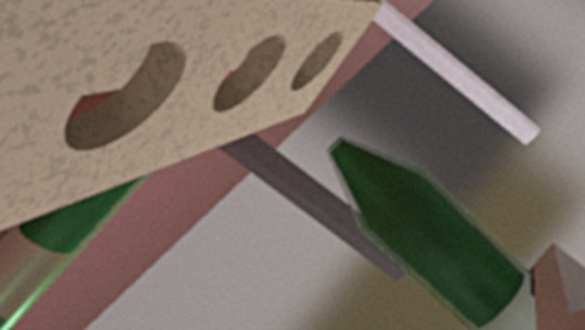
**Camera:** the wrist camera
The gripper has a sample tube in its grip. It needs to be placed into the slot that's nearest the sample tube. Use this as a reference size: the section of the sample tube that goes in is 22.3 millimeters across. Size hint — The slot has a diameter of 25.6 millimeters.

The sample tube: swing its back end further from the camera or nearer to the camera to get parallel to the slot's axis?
nearer
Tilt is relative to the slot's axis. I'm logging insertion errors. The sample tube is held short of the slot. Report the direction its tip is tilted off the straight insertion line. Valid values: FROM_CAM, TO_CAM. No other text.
TO_CAM
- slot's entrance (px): (251, 73)
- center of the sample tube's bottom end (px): (334, 143)
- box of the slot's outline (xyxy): [212, 34, 286, 112]
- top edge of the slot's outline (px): (285, 36)
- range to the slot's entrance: 16.3 cm
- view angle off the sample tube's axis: 84 deg
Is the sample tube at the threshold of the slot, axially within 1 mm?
no
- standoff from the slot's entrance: 27.4 mm
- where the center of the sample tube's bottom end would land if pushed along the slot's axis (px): (243, 73)
